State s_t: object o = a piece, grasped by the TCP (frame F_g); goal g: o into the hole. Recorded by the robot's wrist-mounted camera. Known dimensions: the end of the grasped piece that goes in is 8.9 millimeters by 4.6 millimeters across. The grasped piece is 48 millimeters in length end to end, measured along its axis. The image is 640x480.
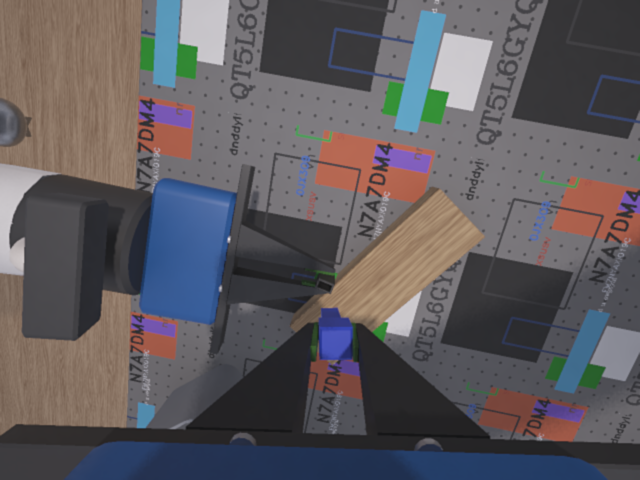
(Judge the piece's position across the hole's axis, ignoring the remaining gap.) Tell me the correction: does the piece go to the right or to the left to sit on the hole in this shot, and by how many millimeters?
To the left, 3.9 millimeters

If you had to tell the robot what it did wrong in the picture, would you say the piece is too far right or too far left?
I'd say it's too far right.

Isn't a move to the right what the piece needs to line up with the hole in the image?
No

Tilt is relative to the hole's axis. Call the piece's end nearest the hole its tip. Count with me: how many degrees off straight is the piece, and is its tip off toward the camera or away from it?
8 degrees, away from the camera.

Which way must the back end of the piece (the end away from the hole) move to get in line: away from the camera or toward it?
Away from the camera

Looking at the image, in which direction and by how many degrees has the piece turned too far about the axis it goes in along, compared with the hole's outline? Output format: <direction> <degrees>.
counterclockwise 23

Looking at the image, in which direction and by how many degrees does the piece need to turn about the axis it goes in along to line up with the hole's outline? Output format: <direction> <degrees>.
clockwise 23

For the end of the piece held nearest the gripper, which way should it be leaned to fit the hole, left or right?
left

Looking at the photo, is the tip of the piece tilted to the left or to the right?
To the left.
